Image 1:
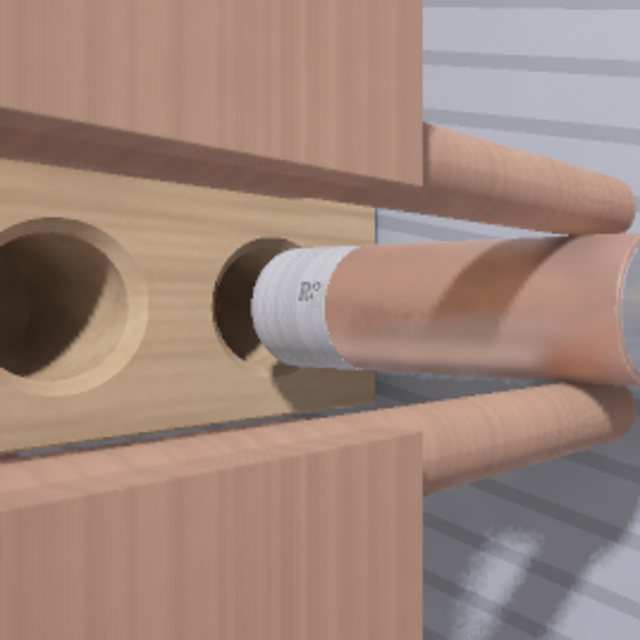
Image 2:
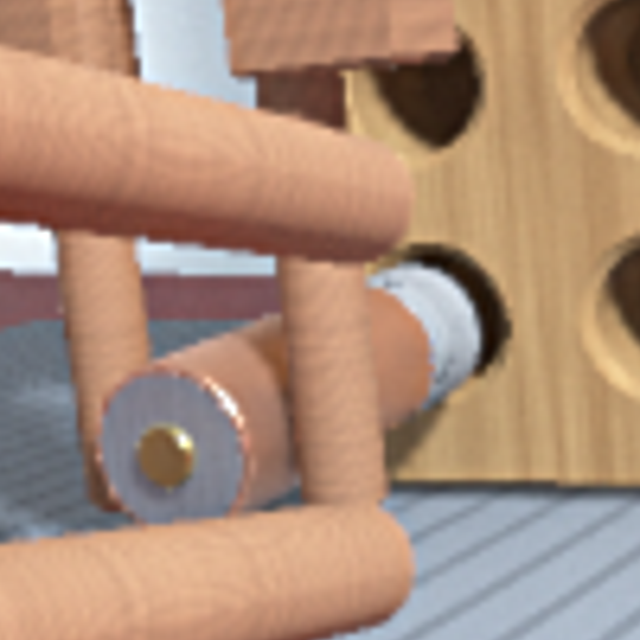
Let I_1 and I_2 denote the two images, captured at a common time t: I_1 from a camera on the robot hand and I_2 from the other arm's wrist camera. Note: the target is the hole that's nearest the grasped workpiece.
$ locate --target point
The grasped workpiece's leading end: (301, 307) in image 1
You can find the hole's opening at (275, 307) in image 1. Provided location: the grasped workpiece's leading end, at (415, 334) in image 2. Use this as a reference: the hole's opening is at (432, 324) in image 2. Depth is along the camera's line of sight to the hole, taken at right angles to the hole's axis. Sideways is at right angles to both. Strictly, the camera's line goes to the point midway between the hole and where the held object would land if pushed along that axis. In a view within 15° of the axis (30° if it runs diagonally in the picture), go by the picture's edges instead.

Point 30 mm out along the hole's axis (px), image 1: (397, 307)
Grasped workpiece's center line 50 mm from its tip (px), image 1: (532, 308)
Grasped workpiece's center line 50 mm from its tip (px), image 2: (254, 413)
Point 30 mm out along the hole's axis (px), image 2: (348, 366)
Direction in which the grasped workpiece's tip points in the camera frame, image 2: [0.45, -0.22, 0.87]
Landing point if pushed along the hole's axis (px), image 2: (432, 325)
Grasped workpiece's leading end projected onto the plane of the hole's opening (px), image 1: (275, 307)

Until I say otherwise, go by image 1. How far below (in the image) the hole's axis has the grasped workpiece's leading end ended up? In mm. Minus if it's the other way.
0.0
